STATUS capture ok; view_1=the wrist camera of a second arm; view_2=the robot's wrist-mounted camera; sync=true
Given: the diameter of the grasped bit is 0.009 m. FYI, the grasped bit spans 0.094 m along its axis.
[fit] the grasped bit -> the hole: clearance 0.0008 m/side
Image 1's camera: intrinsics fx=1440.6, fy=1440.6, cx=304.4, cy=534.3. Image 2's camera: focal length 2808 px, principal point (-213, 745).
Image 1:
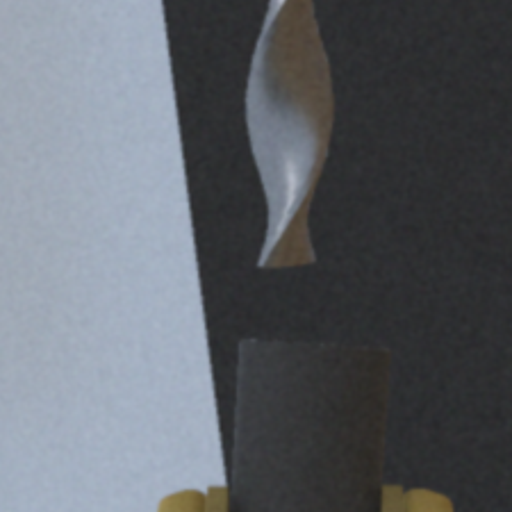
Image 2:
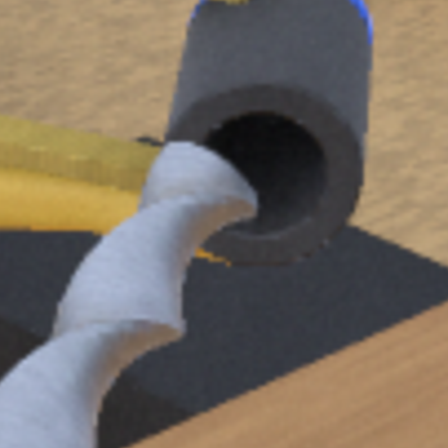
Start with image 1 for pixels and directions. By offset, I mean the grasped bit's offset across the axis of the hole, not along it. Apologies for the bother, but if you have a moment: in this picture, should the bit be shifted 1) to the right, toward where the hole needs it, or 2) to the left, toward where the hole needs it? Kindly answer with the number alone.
1
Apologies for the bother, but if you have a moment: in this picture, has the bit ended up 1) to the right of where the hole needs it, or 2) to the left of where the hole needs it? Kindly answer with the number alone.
2
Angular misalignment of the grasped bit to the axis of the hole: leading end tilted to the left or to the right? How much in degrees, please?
Right, 2°
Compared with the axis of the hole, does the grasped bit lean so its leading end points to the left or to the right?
Right
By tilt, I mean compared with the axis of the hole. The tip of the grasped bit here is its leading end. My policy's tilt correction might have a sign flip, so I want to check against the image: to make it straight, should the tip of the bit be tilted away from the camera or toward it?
The tip should be tilted toward the camera.
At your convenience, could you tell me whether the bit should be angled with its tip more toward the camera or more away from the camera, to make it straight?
Toward
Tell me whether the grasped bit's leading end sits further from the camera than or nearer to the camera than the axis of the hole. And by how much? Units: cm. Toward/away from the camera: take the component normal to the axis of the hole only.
Nearer, 0.3 cm
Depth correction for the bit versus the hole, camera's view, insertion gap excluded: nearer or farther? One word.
farther
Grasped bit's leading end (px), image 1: (287, 262)
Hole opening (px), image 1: (315, 343)
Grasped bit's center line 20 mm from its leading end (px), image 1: (290, 65)
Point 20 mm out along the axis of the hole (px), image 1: (326, 156)
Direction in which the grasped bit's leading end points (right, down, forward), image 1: [-0.02, 0.95, 0.31]
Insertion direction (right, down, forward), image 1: [-0.06, 0.99, 0.14]
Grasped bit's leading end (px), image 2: (210, 180)
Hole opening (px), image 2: (260, 176)
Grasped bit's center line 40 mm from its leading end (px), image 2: (63, 404)
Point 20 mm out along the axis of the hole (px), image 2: (244, 287)
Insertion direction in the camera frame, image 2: [0.19, -0.58, 0.79]
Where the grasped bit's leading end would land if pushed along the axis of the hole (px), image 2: (218, 136)
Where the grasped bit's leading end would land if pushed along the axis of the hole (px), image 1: (282, 341)
